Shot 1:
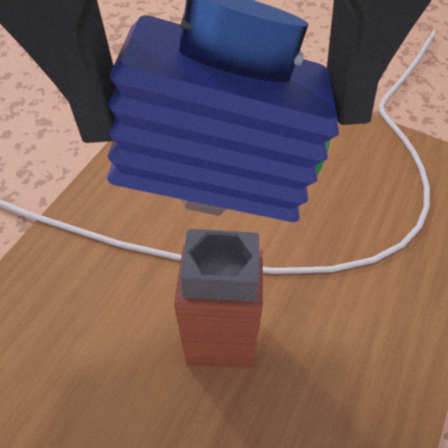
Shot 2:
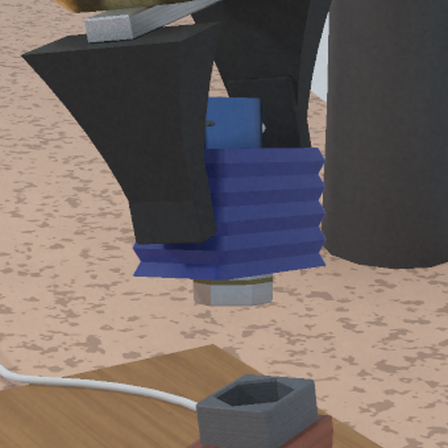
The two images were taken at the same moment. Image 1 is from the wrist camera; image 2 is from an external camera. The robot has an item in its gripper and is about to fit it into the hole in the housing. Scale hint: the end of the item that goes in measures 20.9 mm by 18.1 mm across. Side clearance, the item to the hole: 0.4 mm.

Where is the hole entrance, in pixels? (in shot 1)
[221, 253]

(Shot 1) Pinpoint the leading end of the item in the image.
[205, 193]

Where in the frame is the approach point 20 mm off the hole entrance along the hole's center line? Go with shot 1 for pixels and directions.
[222, 210]

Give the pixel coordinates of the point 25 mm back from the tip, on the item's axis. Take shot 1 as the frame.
[222, 122]

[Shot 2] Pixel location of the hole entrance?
[255, 391]

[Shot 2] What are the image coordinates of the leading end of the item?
[233, 303]

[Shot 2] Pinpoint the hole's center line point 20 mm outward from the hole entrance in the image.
[246, 320]

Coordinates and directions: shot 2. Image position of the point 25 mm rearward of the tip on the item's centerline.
[232, 208]

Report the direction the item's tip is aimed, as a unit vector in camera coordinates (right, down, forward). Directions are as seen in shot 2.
[0.01, 1.00, 0.02]

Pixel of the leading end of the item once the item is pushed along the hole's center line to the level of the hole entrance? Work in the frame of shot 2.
[244, 398]

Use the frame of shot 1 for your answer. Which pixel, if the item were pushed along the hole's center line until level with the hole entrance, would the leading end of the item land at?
[206, 252]

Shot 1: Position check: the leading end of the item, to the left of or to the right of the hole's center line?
Left

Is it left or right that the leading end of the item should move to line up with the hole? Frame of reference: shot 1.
Right

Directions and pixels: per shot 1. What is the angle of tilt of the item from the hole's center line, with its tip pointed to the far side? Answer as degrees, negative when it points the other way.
1

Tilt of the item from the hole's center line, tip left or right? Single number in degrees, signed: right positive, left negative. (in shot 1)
-11

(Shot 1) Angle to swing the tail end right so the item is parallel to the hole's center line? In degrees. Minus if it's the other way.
-11
